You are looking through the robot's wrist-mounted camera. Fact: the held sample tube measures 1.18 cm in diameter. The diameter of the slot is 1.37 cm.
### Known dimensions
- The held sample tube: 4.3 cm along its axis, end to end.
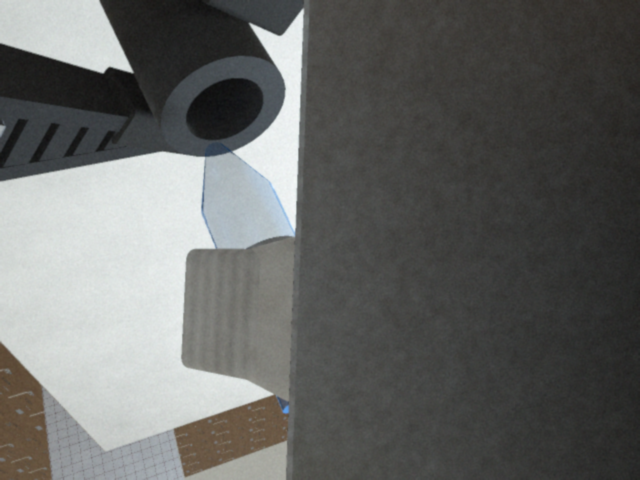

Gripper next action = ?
Swing the held sample tube's tail end 3° to the right, pivoting on its tip. Shift the held sample tube 4.6 mm to the right and 0.7 mm nearer to the camera. Then slide it straight in.

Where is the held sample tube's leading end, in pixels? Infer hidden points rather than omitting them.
[214, 148]

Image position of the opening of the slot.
[225, 110]

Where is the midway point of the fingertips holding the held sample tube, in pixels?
[269, 304]

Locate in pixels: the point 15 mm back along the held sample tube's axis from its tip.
[247, 223]

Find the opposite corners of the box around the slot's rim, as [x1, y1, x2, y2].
[186, 77, 263, 140]

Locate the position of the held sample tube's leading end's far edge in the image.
[216, 152]

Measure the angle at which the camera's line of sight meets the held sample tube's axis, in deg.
55°

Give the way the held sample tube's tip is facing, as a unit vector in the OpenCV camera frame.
[-0.41, -0.83, 0.38]

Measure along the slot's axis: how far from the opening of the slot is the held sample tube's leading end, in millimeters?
5.1 mm

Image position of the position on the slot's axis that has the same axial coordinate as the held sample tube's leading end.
[238, 132]

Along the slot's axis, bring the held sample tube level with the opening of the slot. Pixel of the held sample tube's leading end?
[202, 125]

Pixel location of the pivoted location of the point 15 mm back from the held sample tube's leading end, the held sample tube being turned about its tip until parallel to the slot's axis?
[251, 219]
